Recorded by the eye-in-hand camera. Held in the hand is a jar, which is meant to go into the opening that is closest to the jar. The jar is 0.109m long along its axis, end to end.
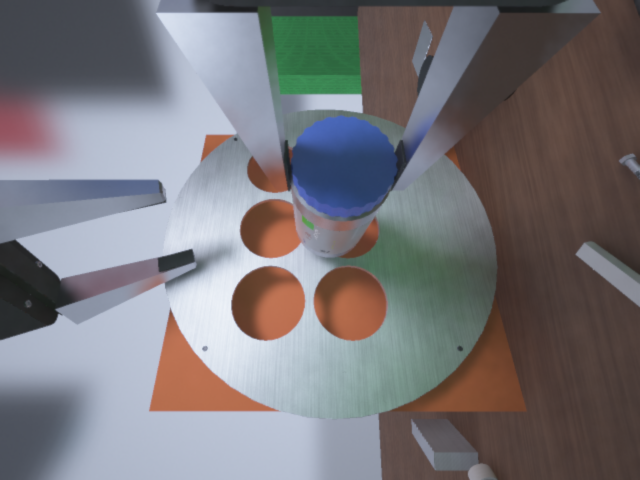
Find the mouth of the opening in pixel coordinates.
(346, 227)

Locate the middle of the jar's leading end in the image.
(328, 225)

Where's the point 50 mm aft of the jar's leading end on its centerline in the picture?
(334, 203)

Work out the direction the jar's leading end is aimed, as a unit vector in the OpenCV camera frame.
[-0.01, 0.29, 0.96]

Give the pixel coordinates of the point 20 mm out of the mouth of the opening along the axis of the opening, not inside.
(348, 217)

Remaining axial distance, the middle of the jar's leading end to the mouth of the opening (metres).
0.0131 m

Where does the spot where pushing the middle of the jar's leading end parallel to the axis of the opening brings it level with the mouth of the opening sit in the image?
(328, 231)

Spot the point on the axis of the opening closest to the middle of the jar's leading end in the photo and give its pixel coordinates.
(347, 220)

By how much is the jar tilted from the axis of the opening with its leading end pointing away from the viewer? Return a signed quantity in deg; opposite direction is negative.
+7

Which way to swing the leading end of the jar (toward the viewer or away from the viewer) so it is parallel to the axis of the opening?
toward

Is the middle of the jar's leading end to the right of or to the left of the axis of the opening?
left

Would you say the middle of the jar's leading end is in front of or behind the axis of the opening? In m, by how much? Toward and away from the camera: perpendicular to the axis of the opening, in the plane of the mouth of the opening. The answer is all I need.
in front, 0.0091 m

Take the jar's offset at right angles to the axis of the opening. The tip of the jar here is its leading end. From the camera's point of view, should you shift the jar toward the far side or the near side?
The far side
